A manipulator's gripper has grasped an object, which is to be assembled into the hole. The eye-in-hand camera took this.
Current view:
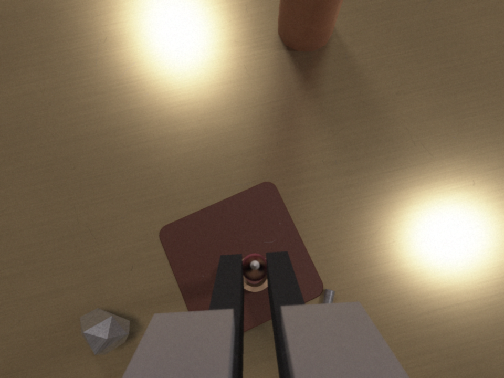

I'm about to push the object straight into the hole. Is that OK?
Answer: Yes. It's lined up and straight, so guide it straight in.
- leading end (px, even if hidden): [254, 275]
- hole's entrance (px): [254, 273]
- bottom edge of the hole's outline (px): [254, 287]
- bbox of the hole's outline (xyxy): [241, 259, 268, 287]
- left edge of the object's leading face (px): [247, 275]
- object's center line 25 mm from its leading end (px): [254, 273]
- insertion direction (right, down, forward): [0.00, 0.24, 0.97]
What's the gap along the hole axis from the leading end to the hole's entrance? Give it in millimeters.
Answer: Can't tell exactly when looking along the axis: about 4 to 31 mm. A look from the side would help.
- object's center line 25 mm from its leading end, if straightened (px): [254, 273]
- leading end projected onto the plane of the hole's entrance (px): [254, 275]
